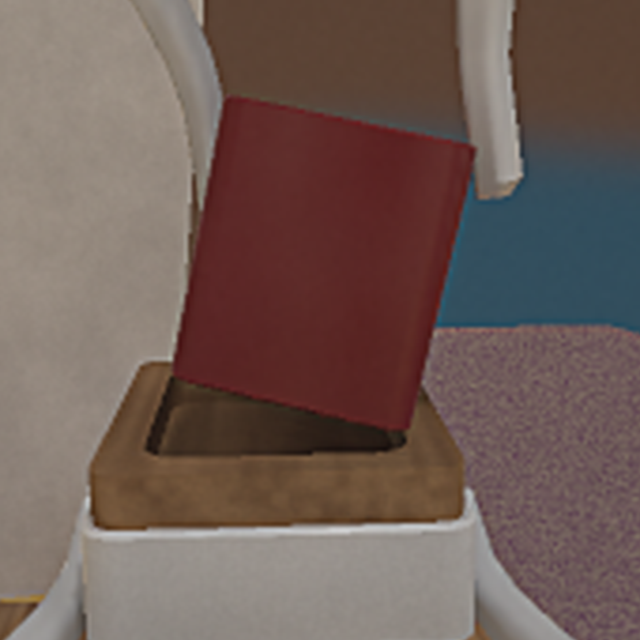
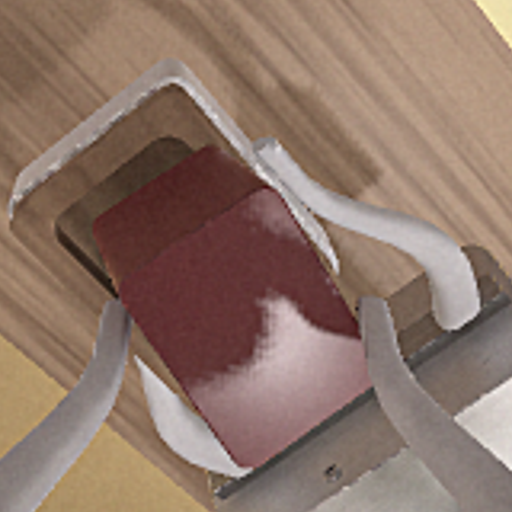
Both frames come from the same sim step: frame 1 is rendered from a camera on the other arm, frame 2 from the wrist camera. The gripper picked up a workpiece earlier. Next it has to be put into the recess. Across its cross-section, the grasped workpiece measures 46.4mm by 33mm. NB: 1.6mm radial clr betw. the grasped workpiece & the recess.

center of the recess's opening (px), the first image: [274, 403]
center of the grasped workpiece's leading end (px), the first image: [304, 370]
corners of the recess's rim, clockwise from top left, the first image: [172, 368], [373, 363], [412, 451], [139, 459]
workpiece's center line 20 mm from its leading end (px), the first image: [332, 241]
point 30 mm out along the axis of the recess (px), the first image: [269, 211]
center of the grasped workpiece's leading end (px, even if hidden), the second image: [206, 265]
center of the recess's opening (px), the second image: [179, 255]
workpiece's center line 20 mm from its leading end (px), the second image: [231, 298]
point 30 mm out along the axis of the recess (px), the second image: [185, 326]
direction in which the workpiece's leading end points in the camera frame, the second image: [-0.26, -0.21, 0.94]
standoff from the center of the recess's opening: 6.1 mm
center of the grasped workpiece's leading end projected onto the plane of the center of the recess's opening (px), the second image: [204, 252]
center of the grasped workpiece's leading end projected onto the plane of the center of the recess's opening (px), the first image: [305, 408]
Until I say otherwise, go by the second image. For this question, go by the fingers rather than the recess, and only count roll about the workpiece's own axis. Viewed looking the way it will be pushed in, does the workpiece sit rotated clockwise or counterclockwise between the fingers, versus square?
counterclockwise
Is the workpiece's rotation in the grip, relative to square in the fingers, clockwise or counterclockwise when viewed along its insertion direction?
Counterclockwise
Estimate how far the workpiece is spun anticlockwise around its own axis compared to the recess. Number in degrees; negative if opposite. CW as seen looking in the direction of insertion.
-9
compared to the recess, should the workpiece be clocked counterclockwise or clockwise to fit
counterclockwise
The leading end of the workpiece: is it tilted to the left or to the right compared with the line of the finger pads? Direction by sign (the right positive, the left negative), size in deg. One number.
-16
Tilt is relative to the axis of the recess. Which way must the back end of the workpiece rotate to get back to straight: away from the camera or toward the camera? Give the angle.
Away from the camera, 7°
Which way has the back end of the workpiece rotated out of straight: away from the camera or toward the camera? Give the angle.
Toward the camera, 7°
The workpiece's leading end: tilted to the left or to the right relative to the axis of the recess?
left
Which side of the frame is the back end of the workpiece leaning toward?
Right
